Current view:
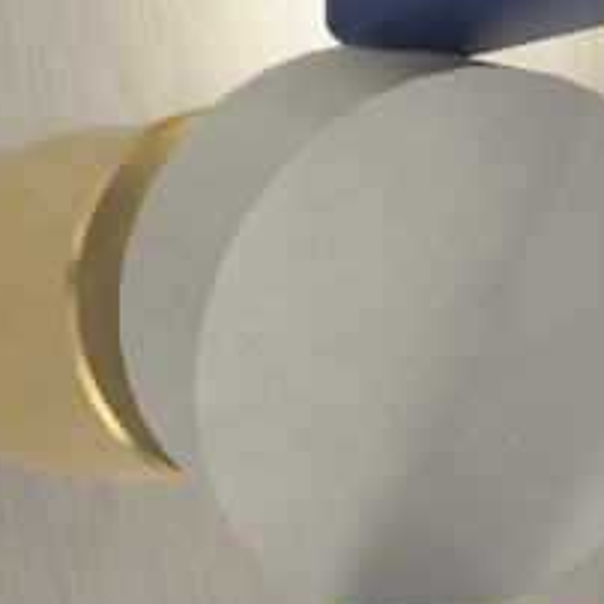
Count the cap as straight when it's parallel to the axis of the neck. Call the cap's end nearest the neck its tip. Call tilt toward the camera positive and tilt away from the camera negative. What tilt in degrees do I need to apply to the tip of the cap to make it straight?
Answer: +10°
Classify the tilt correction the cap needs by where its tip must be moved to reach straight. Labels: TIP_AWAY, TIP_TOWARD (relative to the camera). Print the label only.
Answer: TIP_TOWARD
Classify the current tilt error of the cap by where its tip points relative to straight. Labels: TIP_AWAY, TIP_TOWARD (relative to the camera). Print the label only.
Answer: TIP_AWAY
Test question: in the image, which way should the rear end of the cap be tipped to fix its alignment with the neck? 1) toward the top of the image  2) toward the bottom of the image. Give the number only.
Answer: 1
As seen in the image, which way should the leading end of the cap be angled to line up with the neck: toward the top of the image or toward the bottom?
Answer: bottom
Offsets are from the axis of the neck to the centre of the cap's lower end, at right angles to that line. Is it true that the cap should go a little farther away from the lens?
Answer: No
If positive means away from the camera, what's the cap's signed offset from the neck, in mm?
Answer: +1.4 mm
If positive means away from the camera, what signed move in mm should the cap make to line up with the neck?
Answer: -1.4 mm
